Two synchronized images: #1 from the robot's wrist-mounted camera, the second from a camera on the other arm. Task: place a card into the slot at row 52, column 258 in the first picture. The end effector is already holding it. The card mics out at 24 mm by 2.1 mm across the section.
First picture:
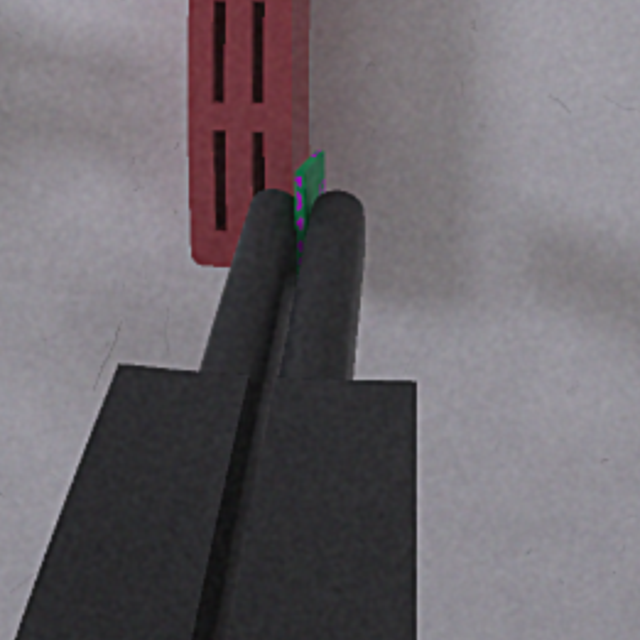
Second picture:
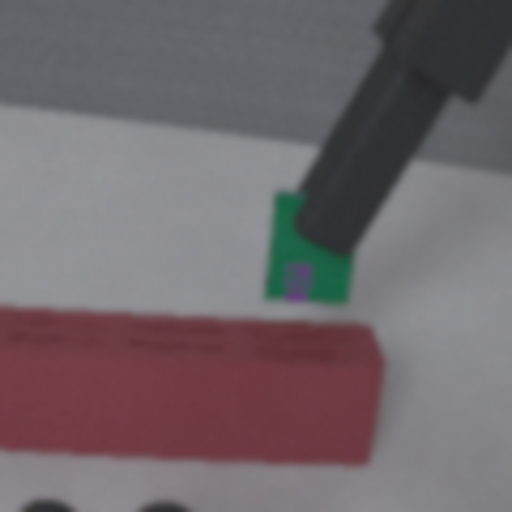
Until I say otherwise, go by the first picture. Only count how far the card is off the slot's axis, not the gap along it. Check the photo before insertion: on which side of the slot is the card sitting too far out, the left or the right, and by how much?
The right, 15.3 mm

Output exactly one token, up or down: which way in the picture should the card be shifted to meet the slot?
up
